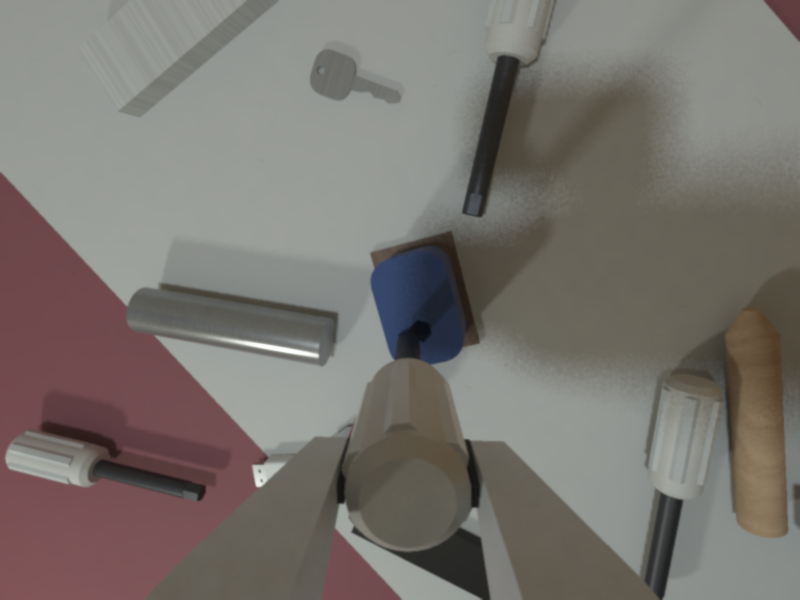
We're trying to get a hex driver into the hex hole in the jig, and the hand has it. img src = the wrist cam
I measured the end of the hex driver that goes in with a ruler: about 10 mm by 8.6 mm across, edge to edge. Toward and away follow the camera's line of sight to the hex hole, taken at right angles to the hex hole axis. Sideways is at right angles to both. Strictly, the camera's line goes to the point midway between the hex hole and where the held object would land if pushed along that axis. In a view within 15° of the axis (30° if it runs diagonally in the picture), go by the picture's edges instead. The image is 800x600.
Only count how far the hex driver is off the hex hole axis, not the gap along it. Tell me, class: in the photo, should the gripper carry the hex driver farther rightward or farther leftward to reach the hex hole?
It should carry it farther rightward.

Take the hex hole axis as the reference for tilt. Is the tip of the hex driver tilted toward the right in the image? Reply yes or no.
no

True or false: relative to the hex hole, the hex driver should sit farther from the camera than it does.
False

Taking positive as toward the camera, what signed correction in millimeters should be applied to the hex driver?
+5.0 mm

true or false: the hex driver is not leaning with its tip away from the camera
false

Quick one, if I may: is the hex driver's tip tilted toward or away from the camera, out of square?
Away

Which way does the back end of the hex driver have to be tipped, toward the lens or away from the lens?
Away from the lens

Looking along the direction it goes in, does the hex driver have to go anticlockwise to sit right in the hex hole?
Yes

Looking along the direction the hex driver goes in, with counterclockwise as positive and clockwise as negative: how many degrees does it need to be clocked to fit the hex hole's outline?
16°
